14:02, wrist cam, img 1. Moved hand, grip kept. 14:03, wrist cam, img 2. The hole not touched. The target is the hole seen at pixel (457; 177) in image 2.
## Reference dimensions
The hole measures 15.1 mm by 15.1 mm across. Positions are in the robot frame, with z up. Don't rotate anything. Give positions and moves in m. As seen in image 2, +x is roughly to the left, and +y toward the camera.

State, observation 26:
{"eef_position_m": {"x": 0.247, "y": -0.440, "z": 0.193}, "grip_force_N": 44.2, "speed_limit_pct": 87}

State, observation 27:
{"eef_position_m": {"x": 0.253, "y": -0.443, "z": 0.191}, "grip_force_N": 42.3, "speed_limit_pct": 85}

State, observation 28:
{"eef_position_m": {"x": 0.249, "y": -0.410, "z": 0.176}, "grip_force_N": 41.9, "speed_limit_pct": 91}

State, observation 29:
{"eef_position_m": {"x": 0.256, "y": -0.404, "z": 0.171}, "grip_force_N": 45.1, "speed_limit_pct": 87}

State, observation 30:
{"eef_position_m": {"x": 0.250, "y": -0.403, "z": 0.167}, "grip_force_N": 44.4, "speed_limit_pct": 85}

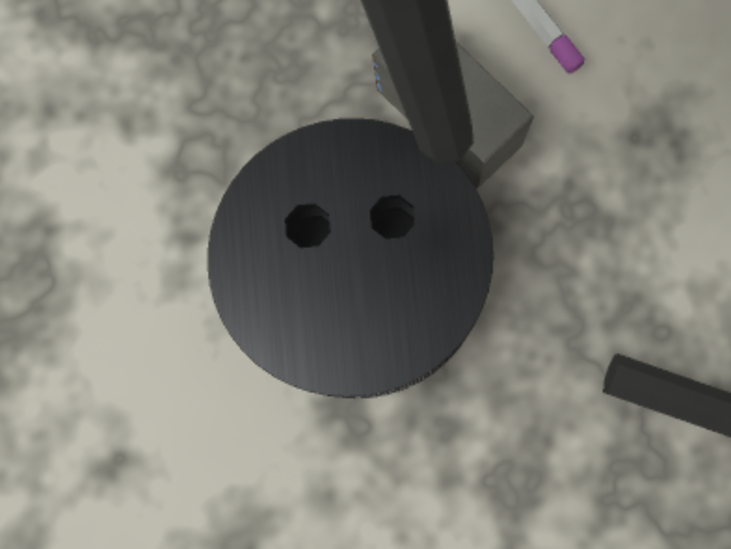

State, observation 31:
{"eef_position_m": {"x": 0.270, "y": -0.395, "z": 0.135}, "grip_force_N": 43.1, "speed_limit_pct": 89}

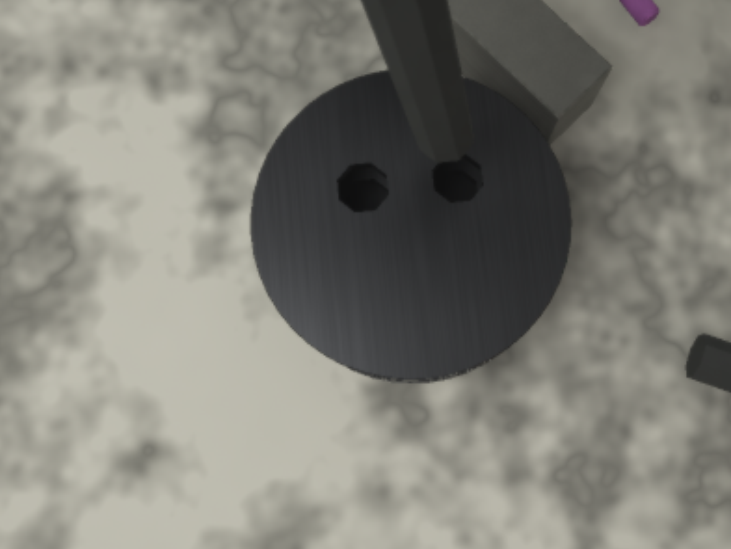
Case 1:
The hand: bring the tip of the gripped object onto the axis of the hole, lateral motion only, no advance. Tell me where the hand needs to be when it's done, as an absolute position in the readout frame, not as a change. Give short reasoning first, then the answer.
Now at {"x": 0.270, "y": -0.395, "z": 0.135}
Move by {"x": -0.005, "y": 0.003, "z": 0.000}
x: 0.270 - 0.005 = 0.265
y: -0.395 + 0.003 = -0.392
z: 0.135 + 0.000 = 0.135
=> {"x": 0.265, "y": -0.392, "z": 0.135}

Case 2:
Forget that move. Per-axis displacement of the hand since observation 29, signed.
{"x": 0.014, "y": 0.009, "z": -0.036}

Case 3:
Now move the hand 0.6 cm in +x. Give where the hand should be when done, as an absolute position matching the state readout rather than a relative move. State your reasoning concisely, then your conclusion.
Now at {"x": 0.270, "y": -0.395, "z": 0.135}
Move by {"x": 0.006, "y": 0.000, "z": 0.000}
x: 0.270 + 0.006 = 0.276
y: -0.395 + 0.000 = -0.395
z: 0.135 + 0.000 = 0.135
=> {"x": 0.276, "y": -0.395, "z": 0.135}
